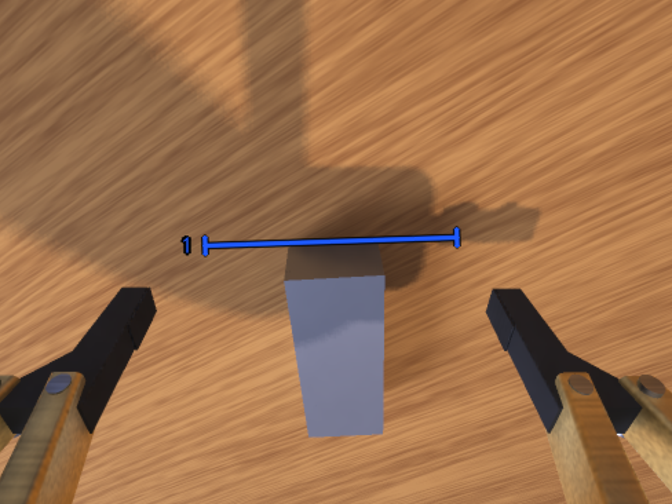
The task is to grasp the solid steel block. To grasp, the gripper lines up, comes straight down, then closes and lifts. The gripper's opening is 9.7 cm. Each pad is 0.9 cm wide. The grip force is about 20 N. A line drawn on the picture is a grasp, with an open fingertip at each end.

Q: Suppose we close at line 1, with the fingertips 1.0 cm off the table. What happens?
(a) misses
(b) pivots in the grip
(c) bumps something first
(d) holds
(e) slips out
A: a
